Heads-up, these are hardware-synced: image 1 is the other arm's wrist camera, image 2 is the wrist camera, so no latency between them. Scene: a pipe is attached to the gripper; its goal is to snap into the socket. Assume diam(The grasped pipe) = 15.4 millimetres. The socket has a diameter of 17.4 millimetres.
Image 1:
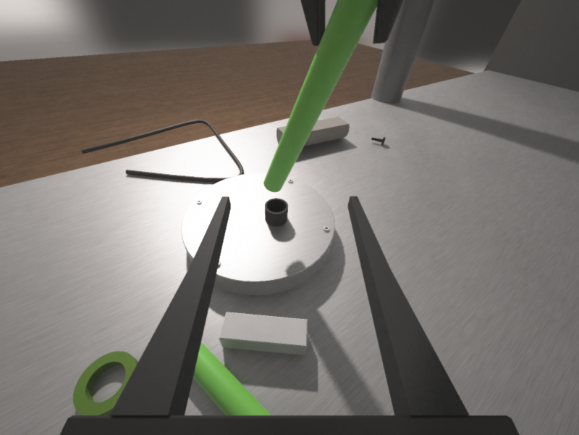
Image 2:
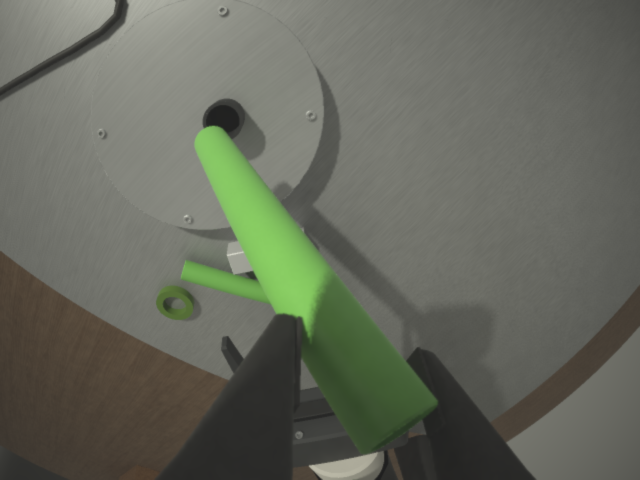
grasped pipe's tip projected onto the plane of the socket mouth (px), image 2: (219, 131)
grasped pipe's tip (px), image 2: (211, 142)
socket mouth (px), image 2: (222, 121)
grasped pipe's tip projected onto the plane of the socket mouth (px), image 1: (272, 208)

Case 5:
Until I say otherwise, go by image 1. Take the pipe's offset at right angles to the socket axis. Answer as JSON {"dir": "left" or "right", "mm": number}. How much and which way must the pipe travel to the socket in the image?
{"dir": "right", "mm": 3.2}

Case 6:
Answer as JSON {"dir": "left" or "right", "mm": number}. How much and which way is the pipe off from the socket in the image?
{"dir": "left", "mm": 3.2}
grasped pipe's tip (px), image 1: (272, 184)
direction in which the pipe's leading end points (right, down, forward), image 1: [-0.34, 0.50, 0.80]
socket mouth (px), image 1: (276, 205)

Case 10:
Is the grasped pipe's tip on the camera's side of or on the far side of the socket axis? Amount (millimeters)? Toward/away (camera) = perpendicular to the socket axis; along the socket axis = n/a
camera's side, 4.2 mm
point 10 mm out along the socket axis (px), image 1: (276, 196)
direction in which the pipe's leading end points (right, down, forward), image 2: [-0.48, -0.58, 0.66]
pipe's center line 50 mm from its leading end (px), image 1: (294, 136)
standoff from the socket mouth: 26.3 mm

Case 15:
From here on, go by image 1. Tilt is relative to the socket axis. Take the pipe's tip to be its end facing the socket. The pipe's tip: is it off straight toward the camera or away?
Away, by 14°.

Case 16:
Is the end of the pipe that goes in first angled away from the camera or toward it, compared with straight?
away

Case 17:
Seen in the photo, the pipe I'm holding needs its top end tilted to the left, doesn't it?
Yes

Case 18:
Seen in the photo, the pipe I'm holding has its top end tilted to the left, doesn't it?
No
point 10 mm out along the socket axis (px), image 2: (220, 125)

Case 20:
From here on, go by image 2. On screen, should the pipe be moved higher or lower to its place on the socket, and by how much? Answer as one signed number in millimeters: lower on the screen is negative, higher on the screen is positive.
+4.9 mm

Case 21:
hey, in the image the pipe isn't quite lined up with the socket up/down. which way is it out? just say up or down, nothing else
down

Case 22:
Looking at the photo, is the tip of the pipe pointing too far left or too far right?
It's pointing too far left.

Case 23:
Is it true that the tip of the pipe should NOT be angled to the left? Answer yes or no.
yes
